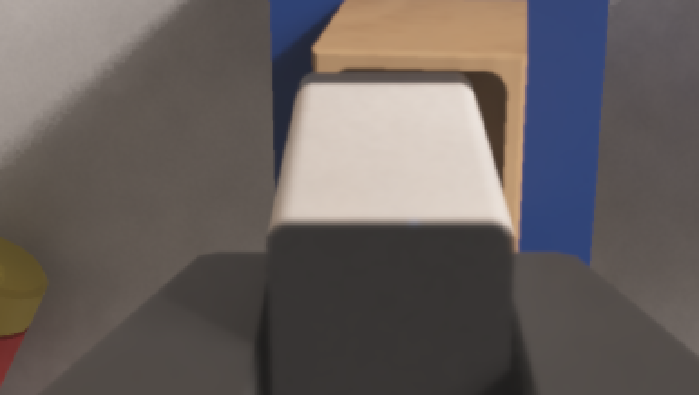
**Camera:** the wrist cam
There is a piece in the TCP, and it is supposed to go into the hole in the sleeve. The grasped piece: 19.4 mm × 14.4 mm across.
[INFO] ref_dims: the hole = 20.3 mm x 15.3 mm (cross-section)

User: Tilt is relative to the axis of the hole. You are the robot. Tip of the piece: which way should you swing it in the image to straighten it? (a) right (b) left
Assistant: a

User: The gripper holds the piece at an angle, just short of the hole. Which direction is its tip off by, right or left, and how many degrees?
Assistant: Left, 6 degrees

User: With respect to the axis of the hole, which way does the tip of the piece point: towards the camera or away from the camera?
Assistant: Away

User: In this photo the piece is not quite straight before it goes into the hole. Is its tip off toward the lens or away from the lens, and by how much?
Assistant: Away from the lens, 2°
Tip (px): (384, 184)
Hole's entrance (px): (416, 183)
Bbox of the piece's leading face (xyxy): [298, 72, 471, 289]
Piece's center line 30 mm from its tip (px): (388, 324)
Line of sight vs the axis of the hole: 18°
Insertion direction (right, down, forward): [0.11, -0.40, 0.91]
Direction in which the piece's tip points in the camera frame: [0.00, -0.40, 0.91]
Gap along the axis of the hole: 3.2 mm
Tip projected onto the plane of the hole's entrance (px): (388, 173)
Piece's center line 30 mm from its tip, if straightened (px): (340, 324)
